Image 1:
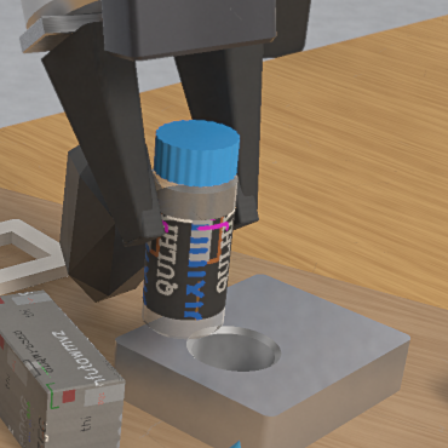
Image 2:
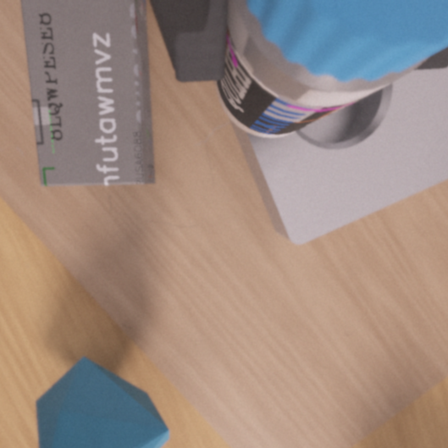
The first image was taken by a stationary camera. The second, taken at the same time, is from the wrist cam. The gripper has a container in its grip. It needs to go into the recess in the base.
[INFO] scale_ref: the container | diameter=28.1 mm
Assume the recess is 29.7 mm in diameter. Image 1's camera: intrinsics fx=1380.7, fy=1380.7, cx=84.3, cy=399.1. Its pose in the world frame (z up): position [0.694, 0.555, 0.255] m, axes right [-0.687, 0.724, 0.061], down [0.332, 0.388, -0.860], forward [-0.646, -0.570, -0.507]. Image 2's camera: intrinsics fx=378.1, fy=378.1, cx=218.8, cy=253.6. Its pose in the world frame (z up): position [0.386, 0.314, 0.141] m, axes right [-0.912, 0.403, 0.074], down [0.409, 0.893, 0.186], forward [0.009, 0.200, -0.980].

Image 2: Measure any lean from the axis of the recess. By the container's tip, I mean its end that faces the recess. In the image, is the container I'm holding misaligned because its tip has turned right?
Yes
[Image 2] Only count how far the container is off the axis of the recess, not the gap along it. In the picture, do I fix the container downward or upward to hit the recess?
Fix it upward in the picture.
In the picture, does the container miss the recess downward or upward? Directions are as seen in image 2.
It misses downward in the picture.
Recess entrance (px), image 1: [233, 348]
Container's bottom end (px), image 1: [182, 322]
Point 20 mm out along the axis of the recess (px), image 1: [240, 297]
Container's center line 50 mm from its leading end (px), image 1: [193, 186]
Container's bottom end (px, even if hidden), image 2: [270, 80]
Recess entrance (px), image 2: [336, 89]
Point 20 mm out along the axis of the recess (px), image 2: [368, 70]
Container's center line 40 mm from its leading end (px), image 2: [317, 11]
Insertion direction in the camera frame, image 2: [-0.07, -0.19, 0.98]
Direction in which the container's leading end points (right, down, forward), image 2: [-0.04, -0.20, 0.98]
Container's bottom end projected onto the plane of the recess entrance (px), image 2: [260, 93]
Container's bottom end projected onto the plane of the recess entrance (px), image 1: [178, 358]
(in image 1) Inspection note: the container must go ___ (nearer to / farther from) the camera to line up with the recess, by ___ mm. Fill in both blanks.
Farther from, 12 mm
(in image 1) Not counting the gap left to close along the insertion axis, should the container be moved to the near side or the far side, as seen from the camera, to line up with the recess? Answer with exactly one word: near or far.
far
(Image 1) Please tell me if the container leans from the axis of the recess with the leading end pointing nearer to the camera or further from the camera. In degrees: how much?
Further, 1 degree
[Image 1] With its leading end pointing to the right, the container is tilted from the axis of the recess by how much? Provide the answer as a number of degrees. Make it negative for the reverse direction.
1
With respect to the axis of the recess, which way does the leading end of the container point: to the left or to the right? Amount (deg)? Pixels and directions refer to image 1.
Right, 1 degree
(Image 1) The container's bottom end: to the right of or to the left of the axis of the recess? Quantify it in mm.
Left, 19 mm
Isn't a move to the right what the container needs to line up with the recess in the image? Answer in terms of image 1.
Yes
